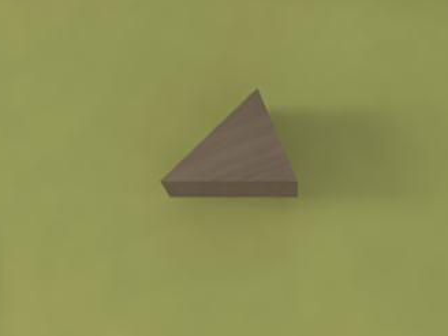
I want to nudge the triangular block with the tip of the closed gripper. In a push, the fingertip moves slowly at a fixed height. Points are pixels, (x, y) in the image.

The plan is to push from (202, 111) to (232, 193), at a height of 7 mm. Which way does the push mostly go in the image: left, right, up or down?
down

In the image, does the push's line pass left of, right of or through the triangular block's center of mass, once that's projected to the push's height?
Left of it

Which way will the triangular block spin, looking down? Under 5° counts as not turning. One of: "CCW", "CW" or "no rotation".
CCW
